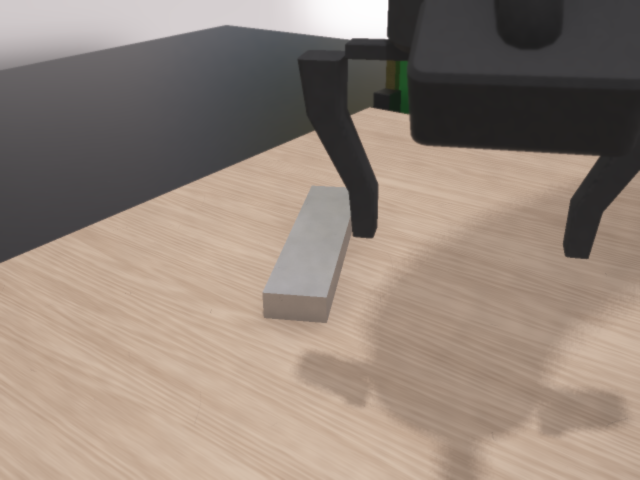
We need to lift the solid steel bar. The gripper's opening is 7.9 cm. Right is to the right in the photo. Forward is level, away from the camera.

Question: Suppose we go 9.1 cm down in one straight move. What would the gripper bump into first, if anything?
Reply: Nothing
